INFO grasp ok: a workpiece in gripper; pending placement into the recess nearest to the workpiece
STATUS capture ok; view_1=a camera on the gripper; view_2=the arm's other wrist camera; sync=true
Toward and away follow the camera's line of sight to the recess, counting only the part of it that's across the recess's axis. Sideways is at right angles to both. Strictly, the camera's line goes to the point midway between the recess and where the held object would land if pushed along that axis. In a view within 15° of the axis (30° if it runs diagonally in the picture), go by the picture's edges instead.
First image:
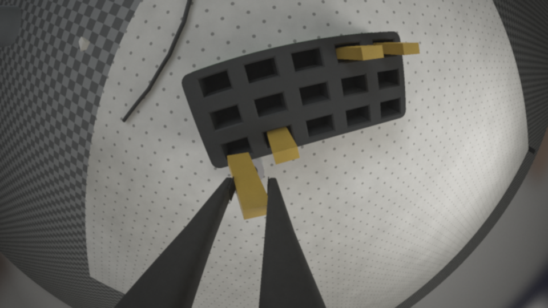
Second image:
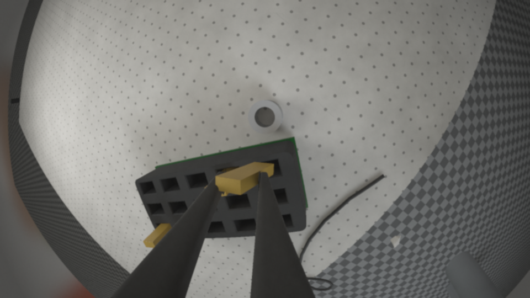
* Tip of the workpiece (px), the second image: (263, 168)
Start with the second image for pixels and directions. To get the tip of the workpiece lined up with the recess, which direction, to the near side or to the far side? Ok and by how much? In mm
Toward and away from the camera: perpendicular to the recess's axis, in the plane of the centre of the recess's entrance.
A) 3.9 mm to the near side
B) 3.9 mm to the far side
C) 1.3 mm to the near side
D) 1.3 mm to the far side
B
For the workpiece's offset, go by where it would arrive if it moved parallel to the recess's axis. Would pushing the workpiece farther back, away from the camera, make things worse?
No
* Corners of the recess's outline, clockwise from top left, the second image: (252, 164), (277, 159), (281, 174), (256, 179)
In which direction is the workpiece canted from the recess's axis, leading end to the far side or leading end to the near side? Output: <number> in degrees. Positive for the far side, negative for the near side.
3
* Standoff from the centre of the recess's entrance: 9.9 mm
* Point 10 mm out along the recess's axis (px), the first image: (236, 153)
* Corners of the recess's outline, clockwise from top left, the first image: (220, 145), (247, 137), (252, 153), (226, 160)
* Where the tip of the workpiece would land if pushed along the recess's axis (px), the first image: (238, 154)
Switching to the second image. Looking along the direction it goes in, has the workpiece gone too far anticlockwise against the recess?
No
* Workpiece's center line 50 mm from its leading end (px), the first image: (251, 195)
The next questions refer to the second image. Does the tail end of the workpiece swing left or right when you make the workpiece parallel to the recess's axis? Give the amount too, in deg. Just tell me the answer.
Right, 14°
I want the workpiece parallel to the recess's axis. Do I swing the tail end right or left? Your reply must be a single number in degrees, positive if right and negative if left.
14
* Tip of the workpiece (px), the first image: (238, 158)
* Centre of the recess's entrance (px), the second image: (266, 169)
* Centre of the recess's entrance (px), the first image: (236, 149)
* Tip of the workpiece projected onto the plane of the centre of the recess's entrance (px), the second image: (265, 164)
